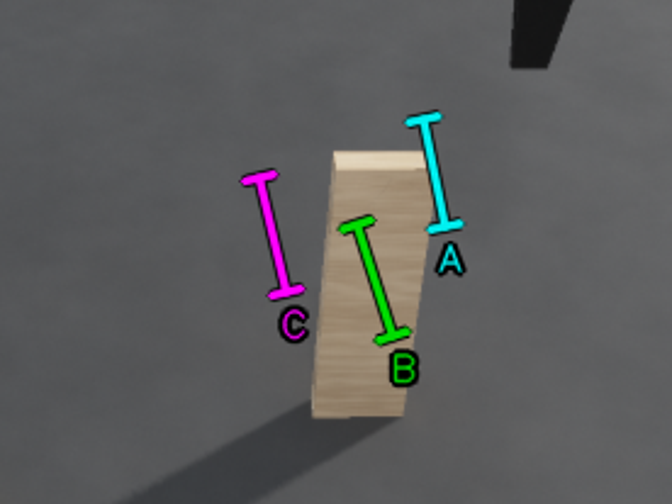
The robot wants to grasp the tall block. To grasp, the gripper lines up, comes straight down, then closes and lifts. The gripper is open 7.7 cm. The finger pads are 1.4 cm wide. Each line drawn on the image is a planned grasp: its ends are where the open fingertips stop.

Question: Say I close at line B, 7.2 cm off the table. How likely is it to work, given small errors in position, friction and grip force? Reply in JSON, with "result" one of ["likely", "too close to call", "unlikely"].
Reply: {"result": "likely"}
